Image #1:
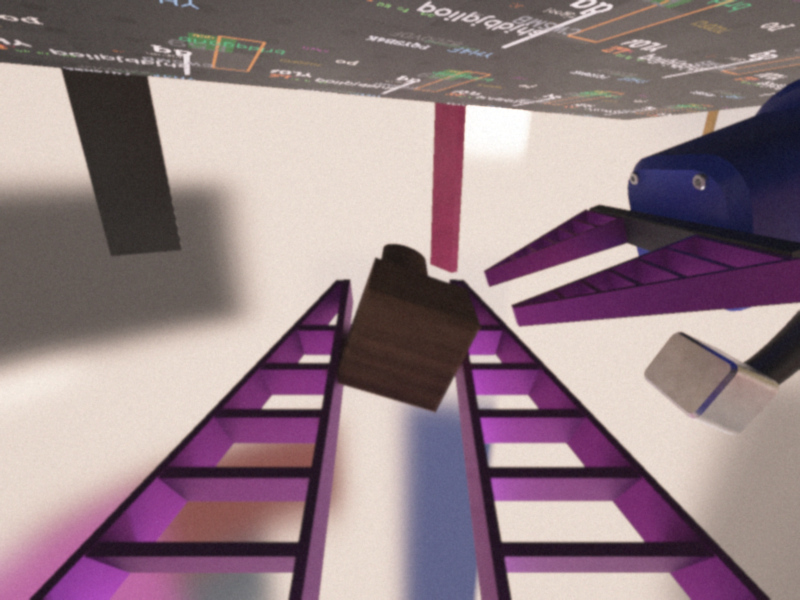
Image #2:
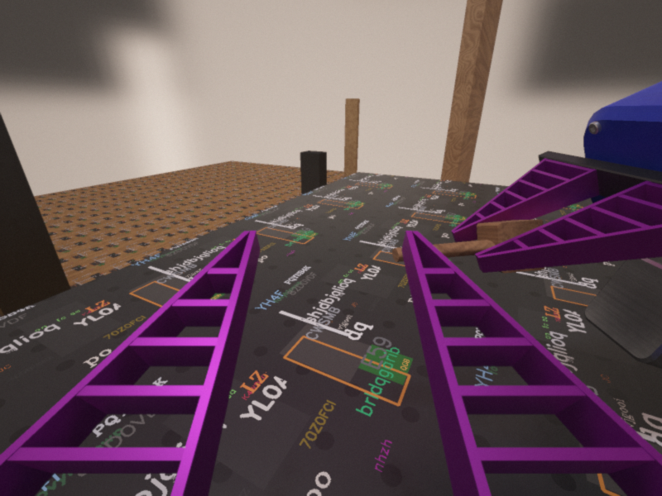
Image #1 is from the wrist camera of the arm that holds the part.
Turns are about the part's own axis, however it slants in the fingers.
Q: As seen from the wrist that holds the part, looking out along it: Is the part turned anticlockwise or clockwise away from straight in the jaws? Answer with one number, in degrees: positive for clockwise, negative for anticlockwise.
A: 20
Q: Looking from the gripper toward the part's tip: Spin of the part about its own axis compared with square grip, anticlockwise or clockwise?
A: clockwise
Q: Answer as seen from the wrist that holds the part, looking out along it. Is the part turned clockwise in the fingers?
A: yes
